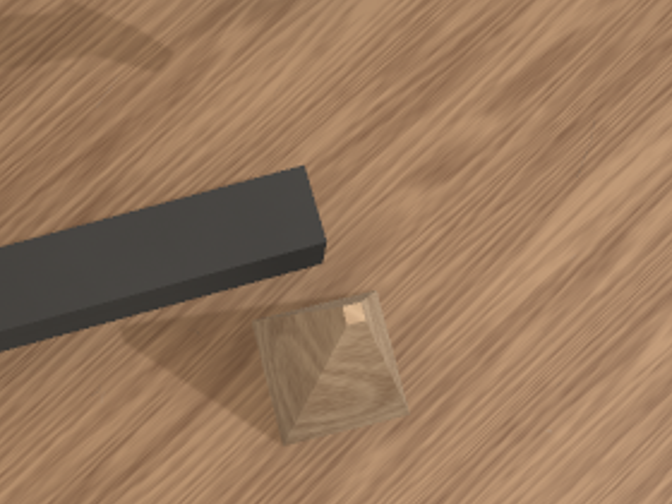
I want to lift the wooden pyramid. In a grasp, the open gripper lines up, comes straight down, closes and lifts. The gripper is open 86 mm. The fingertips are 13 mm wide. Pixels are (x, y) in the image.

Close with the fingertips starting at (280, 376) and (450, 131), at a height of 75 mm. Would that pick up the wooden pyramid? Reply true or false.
false
